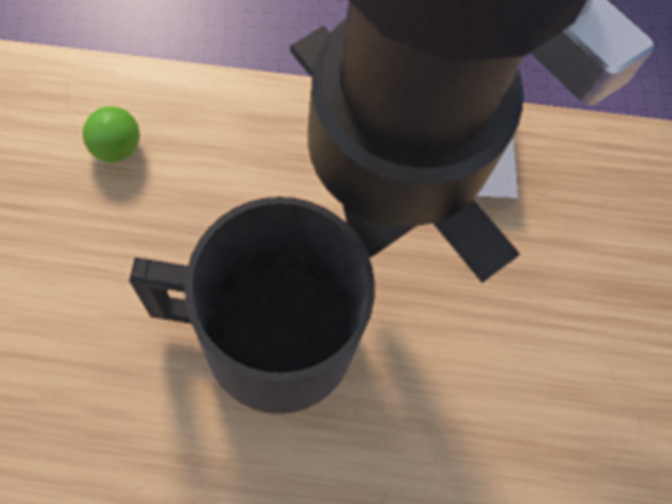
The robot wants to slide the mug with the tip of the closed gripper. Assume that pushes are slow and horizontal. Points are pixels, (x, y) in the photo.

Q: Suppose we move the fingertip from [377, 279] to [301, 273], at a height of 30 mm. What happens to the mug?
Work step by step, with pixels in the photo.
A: In the photo, it goes mostly left.
The center of mass is at [268, 315]. Projected to the push's height, it's at [268, 321].
The push's line passes above the center of mass.
Pushing left, above the center of mass, turns it counterclockwise.
Answer: It slides, and turns counterclockwise by about 20° (seen from above).
